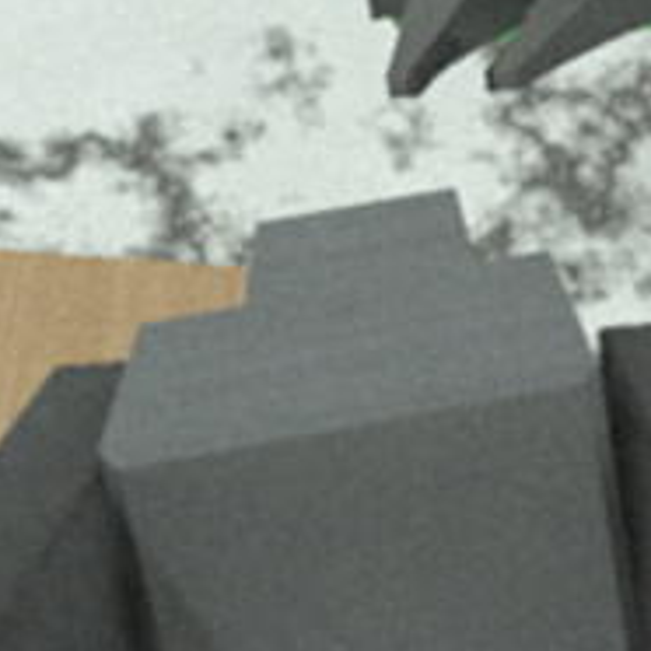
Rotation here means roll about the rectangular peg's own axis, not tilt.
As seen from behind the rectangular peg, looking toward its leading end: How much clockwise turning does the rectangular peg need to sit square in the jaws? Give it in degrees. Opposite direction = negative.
+6.6
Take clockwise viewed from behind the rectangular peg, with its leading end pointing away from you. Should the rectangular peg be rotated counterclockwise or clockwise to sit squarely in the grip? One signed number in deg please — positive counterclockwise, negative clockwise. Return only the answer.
-6.6
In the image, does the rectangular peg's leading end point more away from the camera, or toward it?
Away
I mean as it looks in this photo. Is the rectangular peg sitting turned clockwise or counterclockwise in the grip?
Counterclockwise
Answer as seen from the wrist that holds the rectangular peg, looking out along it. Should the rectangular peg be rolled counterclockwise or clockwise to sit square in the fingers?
Clockwise
